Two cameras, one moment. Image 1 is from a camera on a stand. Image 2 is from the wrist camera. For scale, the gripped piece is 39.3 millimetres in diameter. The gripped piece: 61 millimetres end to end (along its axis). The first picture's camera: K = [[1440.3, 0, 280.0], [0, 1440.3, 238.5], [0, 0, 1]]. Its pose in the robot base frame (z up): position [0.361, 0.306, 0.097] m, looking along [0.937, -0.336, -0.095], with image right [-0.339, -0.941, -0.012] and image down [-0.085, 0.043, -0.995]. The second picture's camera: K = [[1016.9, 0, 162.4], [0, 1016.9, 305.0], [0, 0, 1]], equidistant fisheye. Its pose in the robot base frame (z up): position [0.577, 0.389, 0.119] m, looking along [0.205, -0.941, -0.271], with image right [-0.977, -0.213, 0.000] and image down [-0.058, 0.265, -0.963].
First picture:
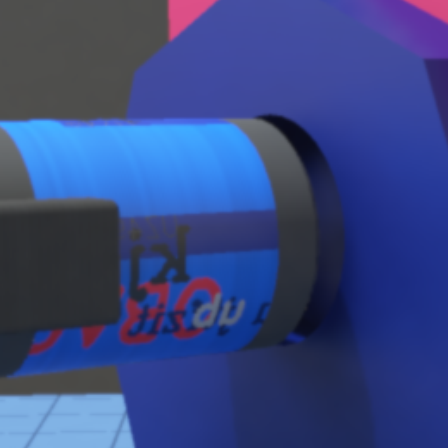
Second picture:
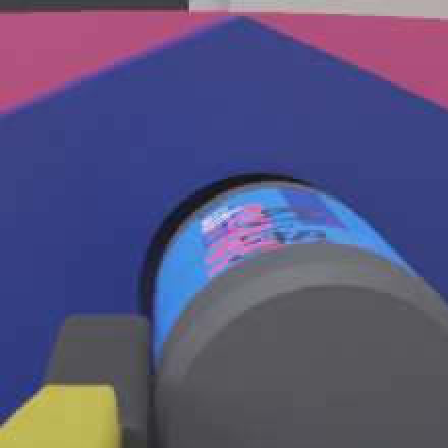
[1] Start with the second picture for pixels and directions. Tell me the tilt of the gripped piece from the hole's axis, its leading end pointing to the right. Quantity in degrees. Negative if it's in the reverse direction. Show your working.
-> Leading end at (271, 296)
50 mm back along its center line: (314, 404)
If it were straight, that would be at (345, 405)
The difference has a component of 30.9 px to the left
At about 8.06 px/mm, that's 30.9 / 8.06 = 3.8 mm
Its rear end leans asin(3.8 / 50) = 4° that way, so its leading end points to the right
Final answer: 4

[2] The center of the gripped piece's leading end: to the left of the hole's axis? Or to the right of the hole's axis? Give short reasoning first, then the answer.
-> Leading end at (271, 296), hole at (257, 291)
Gap along the axis ≈ 3.2 mm
Pushed straight in, it lands at (268, 291)
Its miss has a component of 11.0 px to the right
Scale that way ≈ 5.8 px/mm
Offset = 11.0 / 5.8 = 1.9 mm
Final answer: Right
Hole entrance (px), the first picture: (271, 230)
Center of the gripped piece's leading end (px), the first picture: (262, 233)
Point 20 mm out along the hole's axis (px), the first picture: (174, 237)
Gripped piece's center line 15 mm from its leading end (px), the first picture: (186, 237)
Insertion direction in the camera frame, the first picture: [0.80, -0.07, 0.59]
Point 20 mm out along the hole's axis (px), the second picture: (279, 325)
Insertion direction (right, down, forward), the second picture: [-0.08, -0.27, 0.96]
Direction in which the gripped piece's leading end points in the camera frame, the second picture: [0.00, -0.27, 0.96]
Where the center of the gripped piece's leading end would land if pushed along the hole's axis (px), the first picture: (278, 231)

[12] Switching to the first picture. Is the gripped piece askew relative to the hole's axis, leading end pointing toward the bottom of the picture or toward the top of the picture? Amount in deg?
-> 1° down
